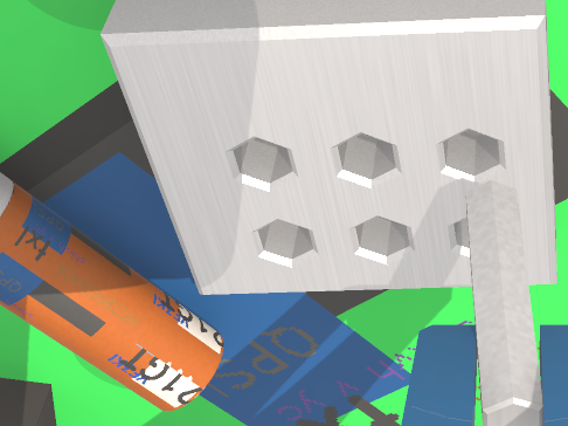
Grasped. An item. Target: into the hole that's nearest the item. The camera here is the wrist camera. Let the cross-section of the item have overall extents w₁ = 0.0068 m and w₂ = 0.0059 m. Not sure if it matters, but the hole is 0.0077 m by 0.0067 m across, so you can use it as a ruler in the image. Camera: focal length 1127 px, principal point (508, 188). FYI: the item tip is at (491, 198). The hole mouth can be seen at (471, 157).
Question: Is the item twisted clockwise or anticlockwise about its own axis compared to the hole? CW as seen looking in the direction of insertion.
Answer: clockwise
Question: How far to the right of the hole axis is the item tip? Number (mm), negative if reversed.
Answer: 3
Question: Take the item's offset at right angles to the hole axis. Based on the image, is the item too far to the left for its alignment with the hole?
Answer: No
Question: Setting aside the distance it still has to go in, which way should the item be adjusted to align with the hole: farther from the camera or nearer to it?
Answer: Farther
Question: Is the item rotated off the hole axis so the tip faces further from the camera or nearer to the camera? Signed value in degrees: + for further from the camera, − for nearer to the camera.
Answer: -1
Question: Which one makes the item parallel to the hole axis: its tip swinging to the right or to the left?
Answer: right
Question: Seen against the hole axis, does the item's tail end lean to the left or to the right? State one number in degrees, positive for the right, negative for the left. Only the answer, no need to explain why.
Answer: 5
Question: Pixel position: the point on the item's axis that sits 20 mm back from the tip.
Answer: (504, 334)
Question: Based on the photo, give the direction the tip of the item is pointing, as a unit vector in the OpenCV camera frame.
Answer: [-0.08, -0.70, 0.71]
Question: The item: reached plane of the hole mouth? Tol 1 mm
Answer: no
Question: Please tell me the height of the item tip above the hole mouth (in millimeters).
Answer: 8
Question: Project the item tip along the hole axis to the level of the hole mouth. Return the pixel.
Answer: (492, 154)
